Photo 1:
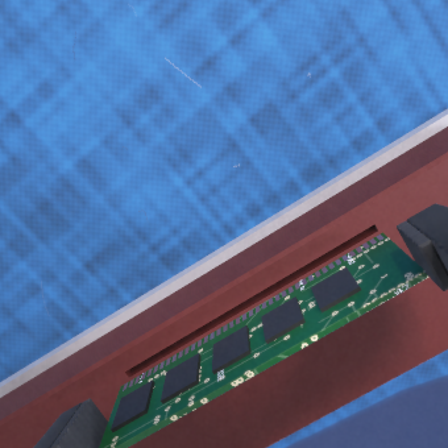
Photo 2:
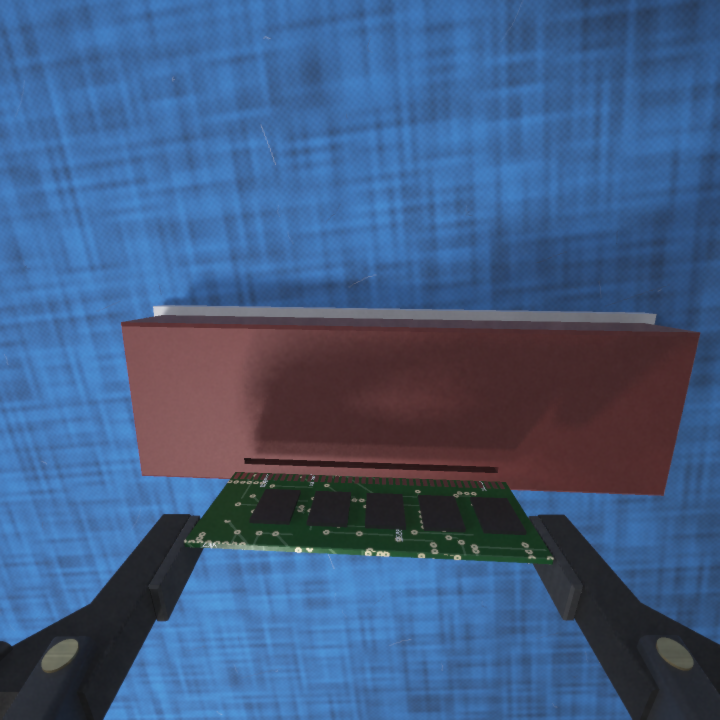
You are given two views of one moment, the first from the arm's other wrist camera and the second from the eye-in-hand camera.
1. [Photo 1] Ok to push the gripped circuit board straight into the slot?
Yes. It's lined up and straight, so push it straight in.
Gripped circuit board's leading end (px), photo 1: (248, 314)
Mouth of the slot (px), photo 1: (247, 304)
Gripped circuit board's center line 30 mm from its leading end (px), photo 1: (254, 372)
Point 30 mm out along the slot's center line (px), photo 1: (252, 355)
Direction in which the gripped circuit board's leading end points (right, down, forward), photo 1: [-0.04, -0.32, 0.95]
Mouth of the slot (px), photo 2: (369, 465)
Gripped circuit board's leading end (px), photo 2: (368, 478)
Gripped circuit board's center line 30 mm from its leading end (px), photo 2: (364, 552)
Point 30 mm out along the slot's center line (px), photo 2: (366, 528)
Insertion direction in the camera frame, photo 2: [0.05, -0.22, 0.97]
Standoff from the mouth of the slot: 0.0077 m
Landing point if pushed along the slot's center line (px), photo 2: (368, 465)
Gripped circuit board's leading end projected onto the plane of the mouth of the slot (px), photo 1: (247, 303)
